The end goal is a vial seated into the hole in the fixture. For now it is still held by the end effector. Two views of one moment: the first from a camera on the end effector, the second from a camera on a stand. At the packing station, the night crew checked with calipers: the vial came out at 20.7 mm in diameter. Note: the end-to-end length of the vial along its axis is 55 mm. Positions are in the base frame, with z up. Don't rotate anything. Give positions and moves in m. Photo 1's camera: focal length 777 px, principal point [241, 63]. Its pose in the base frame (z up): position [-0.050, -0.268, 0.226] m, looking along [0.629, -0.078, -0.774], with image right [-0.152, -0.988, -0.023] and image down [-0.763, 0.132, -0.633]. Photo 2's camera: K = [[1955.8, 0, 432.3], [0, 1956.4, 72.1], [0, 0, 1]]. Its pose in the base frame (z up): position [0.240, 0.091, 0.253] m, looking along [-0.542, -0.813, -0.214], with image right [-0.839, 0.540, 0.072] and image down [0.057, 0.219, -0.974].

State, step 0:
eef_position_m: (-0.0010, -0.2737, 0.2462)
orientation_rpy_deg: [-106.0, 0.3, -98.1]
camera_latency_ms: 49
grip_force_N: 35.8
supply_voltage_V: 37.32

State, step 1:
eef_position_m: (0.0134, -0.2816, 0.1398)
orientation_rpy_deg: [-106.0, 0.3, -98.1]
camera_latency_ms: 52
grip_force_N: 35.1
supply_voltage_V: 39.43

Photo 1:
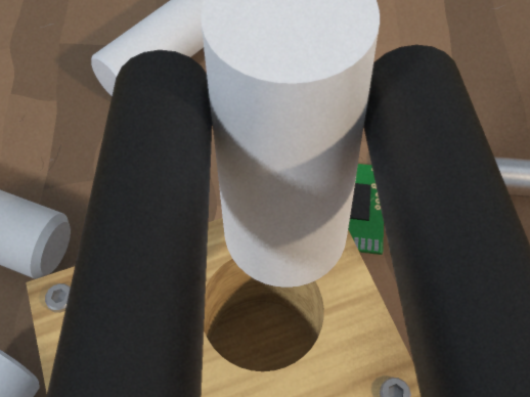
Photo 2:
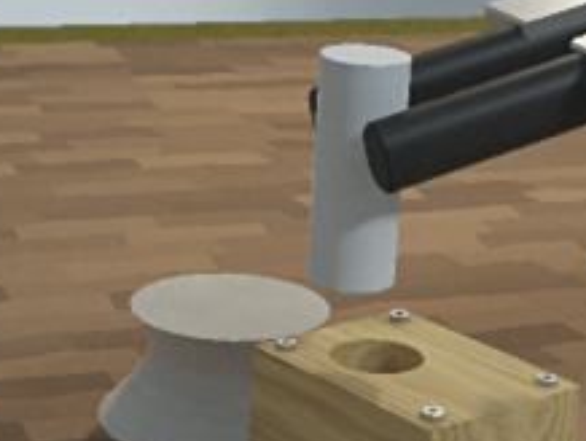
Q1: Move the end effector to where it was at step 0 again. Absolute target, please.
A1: (-0.0010, -0.2737, 0.2462)
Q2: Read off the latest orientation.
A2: [-106.0, 0.3, -98.1]
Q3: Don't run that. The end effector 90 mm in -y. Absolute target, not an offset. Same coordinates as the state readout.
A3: (0.0134, -0.3716, 0.1398)
